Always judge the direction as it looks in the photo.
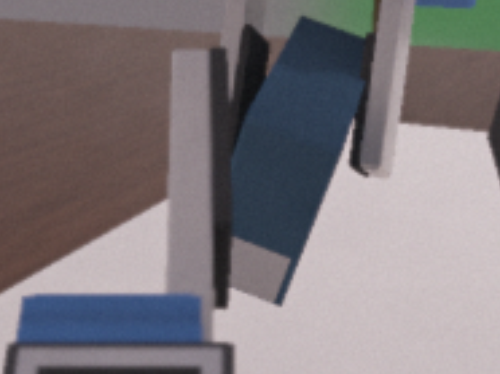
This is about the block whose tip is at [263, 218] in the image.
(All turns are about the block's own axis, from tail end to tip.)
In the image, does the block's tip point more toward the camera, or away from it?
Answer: Toward
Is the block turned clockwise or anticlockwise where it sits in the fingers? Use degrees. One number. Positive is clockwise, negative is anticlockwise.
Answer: 19
